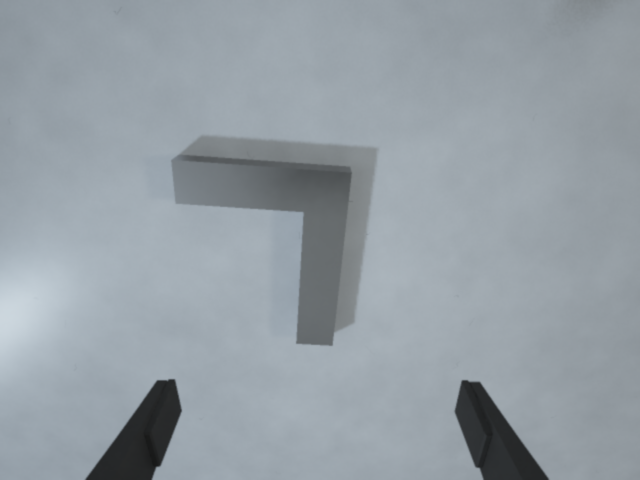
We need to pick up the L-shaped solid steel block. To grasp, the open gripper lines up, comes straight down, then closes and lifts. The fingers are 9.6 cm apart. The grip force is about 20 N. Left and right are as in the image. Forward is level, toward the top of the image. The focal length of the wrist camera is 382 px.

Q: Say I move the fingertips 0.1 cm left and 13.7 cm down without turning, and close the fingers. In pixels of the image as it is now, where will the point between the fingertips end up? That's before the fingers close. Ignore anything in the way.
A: (318, 230)

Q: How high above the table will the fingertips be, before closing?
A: 0.5 cm

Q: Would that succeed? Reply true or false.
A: true

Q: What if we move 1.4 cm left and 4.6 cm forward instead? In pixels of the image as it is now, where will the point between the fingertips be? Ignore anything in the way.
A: (271, 282)

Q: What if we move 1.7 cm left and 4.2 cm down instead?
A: (280, 319)
